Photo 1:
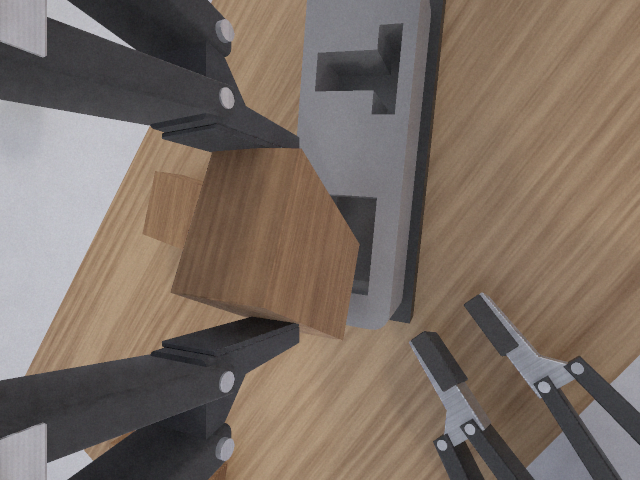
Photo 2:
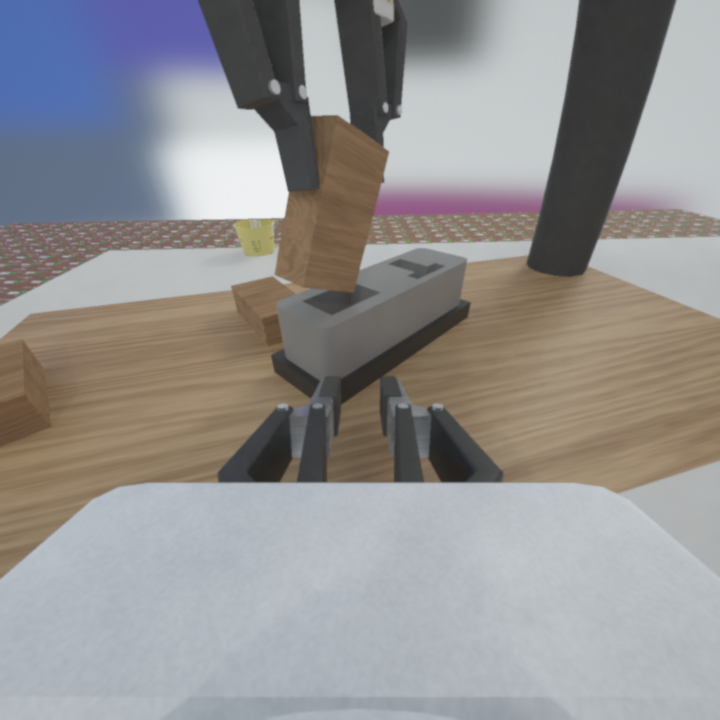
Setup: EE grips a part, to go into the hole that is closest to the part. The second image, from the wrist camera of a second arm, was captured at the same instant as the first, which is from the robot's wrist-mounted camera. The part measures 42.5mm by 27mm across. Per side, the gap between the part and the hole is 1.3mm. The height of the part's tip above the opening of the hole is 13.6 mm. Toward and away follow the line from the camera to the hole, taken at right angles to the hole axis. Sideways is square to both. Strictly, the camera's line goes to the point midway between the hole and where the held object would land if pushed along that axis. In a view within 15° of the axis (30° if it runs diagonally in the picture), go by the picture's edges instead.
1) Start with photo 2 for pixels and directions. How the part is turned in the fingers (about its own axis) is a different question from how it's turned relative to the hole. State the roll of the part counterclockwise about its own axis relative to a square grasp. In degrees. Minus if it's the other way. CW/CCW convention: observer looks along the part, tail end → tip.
-5.7
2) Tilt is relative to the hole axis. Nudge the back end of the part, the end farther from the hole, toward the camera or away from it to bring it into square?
Toward the camera
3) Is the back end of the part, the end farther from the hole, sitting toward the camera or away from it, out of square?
Away from it
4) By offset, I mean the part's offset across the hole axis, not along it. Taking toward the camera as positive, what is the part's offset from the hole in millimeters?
9.6 mm
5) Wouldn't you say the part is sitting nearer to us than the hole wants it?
Yes
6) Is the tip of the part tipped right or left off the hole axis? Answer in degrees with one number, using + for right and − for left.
-17.1
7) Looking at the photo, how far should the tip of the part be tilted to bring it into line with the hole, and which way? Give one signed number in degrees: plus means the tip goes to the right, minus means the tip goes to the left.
17.1°
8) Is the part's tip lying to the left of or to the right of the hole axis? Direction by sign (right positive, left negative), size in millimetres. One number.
-16.3
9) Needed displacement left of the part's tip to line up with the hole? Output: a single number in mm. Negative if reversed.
-16.3
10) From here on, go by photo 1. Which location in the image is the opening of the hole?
[341, 243]
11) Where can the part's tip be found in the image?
[322, 286]
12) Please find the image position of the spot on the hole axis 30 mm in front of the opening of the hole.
[319, 248]
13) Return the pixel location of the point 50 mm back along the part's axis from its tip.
[280, 254]
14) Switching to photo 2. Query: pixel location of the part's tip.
[315, 284]
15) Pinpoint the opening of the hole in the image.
[342, 296]
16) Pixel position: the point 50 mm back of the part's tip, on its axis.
[334, 197]
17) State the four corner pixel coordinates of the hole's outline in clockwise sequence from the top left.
[301, 301], [350, 281], [380, 292], [331, 315]
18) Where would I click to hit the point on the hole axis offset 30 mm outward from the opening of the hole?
[339, 251]
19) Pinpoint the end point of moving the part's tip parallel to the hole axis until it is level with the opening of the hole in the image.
[317, 304]
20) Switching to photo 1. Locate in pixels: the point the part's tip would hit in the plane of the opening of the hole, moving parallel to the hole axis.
[331, 282]
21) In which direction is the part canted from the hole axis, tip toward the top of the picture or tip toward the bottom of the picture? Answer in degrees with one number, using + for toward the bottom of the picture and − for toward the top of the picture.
19.6
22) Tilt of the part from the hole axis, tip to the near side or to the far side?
Far side
